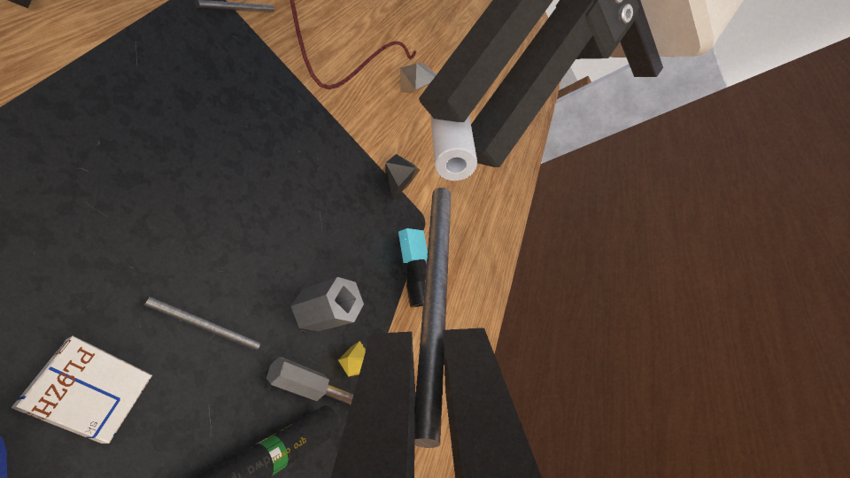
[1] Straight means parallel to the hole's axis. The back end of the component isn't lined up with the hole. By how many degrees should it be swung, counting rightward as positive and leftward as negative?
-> +6°

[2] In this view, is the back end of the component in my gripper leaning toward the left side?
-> Yes

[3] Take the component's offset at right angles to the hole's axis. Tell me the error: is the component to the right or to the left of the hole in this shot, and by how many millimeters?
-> To the left, 4.9 millimeters

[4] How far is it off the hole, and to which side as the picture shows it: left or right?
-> 4.9 mm to the left

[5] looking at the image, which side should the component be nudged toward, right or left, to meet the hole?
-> right

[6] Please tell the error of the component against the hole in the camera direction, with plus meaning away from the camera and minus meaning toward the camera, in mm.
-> +1.6 mm

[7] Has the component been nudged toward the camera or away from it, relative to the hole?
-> Away from it

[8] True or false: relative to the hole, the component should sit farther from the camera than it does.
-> False
